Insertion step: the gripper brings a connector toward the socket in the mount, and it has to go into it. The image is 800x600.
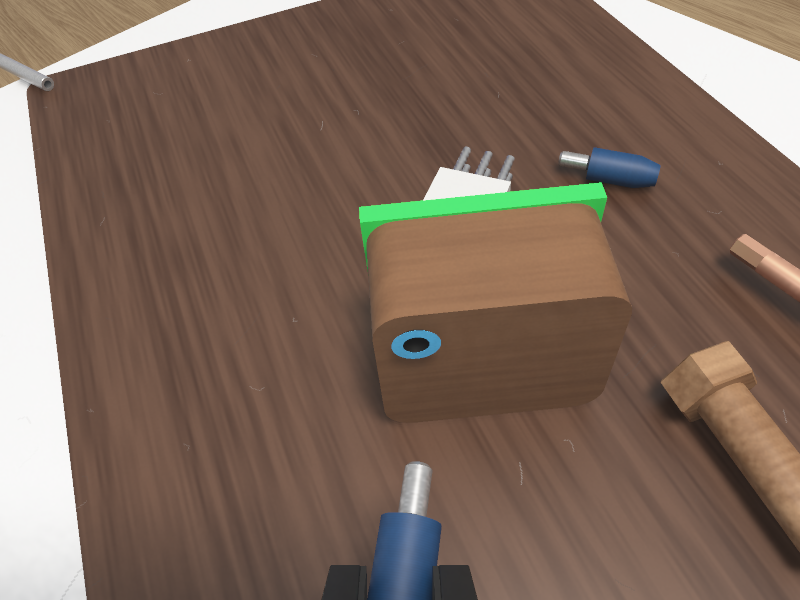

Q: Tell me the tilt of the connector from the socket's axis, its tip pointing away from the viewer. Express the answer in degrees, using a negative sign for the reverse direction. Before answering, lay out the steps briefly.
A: If it were straight, the connector would be seen about 66° from end-on
It's seen about 73° from end-on
Its tail end leans 73 - 66 = 7° away from the viewer, so its tip points toward the viewer
=> -7
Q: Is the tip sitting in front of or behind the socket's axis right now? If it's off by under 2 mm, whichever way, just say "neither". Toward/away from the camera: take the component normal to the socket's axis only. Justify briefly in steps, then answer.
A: Tip at [419, 464], socket at [416, 344]
Gap along the axis ≈ 31.7 mm
Pushed straight in, it lands at [405, 333]
Its miss has a component of 12.5 px toward the viewer
Scale that way ≈ 2.46 px/mm
Offset = 12.5 / 2.46 = 5.1 mm
=> in front
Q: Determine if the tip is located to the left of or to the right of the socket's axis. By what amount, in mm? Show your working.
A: Tip at [419, 464], socket at [416, 344]
Gap along the axis ≈ 31.7 mm
Pushed straight in, it lands at [405, 333]
Its miss has a component of 9.2 px to the left
Scale that way ≈ 4.36 px/mm
Offset = 9.2 / 4.36 = 2.1 mm
=> 2.1 mm left
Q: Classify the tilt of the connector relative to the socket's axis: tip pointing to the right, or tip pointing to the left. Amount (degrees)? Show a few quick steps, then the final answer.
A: Tip at [419, 464]
20 mm back along its center line: [404, 571]
If it were straight, that would be at [430, 569]
The difference has a component of 26.4 px to the left
At about 5.54 px/mm, that's 26.4 / 5.54 = 4.8 mm
Its tail end leans asin(4.8 / 20) = 14° that way, so its tip points to the right
=> 14° right
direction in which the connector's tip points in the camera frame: [0.15, -0.85, 0.50]
